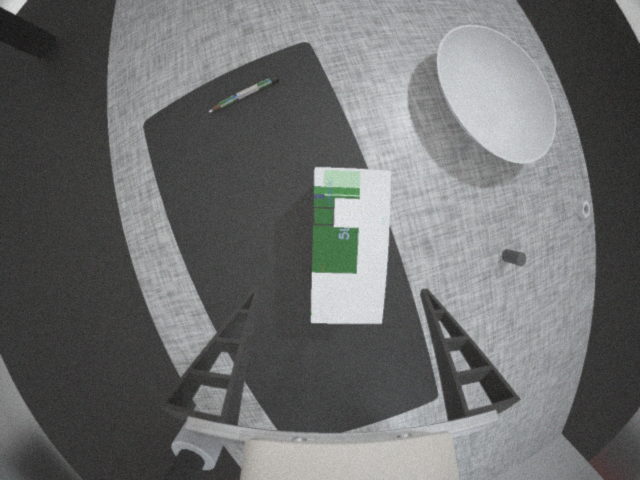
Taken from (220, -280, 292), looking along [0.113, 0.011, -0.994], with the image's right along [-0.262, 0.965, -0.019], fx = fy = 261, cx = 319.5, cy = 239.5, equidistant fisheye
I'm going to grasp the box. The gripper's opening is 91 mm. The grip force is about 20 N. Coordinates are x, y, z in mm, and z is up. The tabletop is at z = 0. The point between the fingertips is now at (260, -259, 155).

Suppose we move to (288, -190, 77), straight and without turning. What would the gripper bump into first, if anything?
The box

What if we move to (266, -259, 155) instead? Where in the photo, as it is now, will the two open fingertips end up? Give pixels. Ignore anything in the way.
(258, 299) and (417, 299)

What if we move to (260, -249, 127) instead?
(285, 282) and (419, 282)

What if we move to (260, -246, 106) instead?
(293, 275) and (413, 276)

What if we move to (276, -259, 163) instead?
(251, 320) and (416, 321)

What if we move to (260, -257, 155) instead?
(265, 292) and (424, 292)

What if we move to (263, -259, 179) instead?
(247, 311) and (435, 311)

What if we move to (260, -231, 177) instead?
(307, 320) and (478, 313)

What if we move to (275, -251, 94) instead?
(285, 287) and (398, 288)
